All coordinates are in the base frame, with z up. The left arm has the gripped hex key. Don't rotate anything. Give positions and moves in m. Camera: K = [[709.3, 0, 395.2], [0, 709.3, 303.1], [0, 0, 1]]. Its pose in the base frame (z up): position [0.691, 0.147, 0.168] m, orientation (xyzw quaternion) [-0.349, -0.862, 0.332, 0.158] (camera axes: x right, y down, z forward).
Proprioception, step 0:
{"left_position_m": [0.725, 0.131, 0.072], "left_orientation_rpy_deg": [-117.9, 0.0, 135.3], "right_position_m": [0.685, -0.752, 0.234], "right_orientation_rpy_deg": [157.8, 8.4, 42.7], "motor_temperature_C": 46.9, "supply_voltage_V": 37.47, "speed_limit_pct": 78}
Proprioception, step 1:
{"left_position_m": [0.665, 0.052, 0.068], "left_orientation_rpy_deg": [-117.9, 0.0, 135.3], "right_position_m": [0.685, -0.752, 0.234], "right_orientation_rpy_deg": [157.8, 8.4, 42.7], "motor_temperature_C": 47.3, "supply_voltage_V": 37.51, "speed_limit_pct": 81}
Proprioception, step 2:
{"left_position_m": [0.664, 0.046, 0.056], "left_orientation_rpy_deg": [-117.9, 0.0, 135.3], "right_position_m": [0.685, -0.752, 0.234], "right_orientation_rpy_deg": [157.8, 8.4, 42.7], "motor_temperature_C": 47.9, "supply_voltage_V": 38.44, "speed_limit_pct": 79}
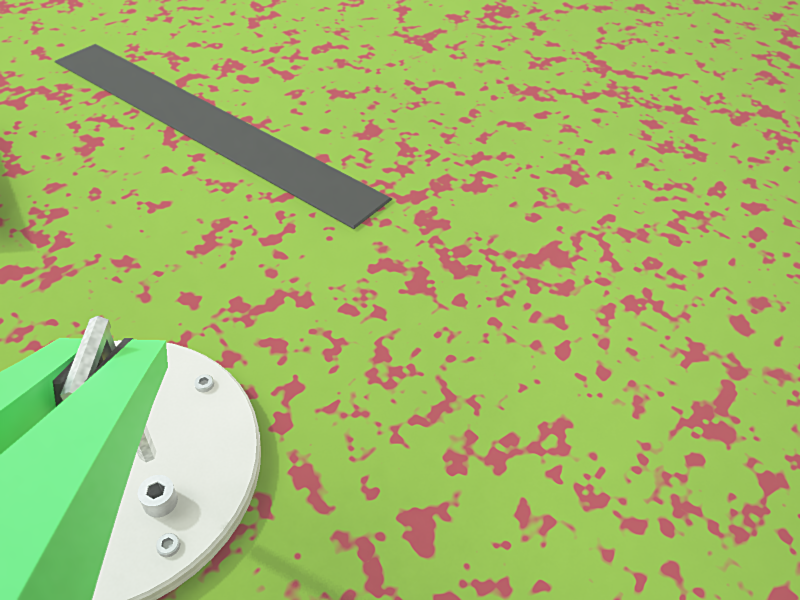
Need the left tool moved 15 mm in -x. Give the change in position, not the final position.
[-0.015, 0.000, 0.000]
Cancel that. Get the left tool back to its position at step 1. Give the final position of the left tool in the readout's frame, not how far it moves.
[0.665, 0.052, 0.068]
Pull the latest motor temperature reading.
47.9 C
